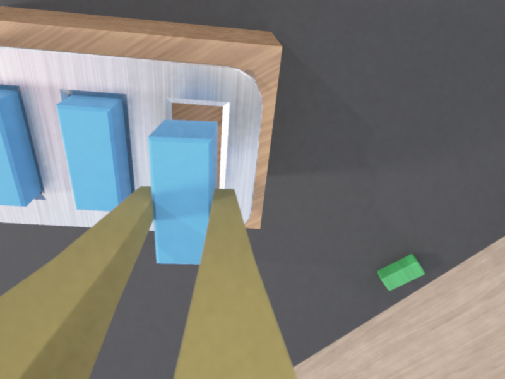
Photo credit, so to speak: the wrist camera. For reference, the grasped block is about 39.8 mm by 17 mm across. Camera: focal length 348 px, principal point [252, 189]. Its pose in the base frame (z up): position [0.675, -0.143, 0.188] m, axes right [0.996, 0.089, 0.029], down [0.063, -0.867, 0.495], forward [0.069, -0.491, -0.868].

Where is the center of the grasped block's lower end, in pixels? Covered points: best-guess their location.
[192, 177]

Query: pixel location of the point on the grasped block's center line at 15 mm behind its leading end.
[186, 194]

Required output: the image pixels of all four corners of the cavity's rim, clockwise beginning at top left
[170, 103], [223, 107], [218, 206], [173, 203]

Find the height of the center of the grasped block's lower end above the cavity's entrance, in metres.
0.0122

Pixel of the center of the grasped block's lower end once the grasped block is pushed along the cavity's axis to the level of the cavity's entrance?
[196, 162]

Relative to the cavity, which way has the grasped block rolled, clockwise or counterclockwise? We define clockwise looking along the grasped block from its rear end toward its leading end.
Counterclockwise

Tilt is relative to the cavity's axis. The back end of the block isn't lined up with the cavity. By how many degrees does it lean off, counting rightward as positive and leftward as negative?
-1.8°

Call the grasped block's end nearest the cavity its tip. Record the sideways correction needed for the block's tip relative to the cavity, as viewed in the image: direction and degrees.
Left, 1.8°

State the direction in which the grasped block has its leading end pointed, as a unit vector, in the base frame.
[0.00, -0.12, -0.99]

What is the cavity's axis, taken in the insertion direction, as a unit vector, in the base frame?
[0.00, 0.00, -1.00]

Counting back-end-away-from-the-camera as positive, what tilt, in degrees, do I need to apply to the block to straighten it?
6.8 degrees

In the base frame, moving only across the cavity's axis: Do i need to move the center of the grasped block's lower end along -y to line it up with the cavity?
No

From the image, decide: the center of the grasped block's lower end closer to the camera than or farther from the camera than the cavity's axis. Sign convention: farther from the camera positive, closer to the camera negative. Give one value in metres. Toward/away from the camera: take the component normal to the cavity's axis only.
0.0013

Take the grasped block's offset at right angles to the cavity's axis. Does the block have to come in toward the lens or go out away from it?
in

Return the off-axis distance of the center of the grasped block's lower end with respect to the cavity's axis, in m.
0.0013
